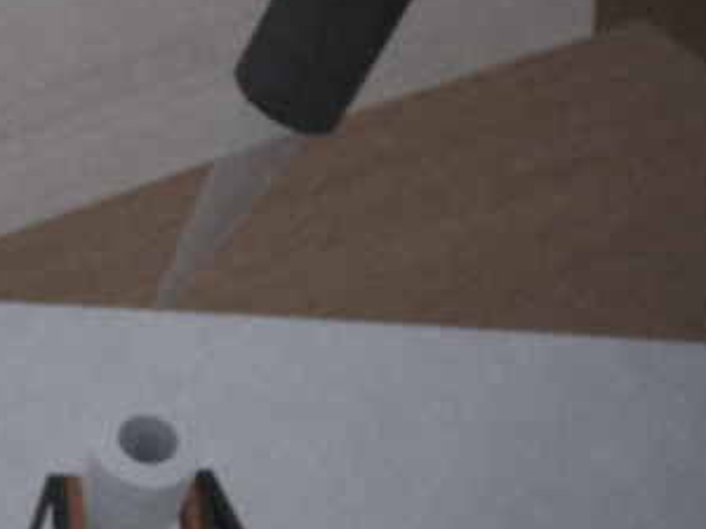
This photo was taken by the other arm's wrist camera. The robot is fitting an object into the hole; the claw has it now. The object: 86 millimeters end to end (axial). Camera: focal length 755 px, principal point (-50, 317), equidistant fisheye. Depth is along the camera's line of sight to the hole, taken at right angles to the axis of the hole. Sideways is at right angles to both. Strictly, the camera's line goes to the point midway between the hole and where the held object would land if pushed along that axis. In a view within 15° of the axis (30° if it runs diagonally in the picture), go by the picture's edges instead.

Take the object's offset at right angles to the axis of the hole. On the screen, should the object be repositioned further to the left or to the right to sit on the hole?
It should be repositioned further to the right.
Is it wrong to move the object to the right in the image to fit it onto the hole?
No
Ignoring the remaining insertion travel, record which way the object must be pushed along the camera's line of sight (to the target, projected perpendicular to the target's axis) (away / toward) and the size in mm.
Toward, 1.9 mm
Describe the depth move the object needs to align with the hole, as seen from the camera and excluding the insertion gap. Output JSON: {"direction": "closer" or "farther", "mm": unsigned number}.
{"direction": "closer", "mm": 1.9}
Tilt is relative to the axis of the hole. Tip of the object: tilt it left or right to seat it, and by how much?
Right by 16°
